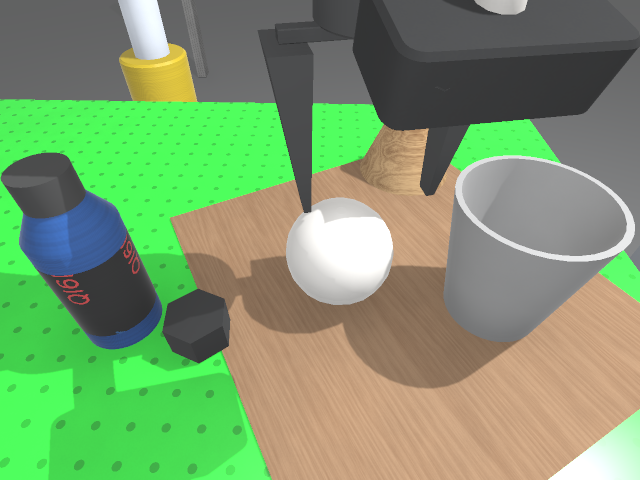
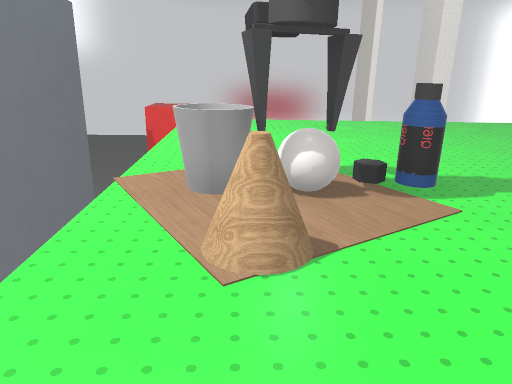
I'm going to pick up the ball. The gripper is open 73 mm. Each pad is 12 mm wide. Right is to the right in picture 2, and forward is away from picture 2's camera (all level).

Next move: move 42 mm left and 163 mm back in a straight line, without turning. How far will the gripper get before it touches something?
All the way
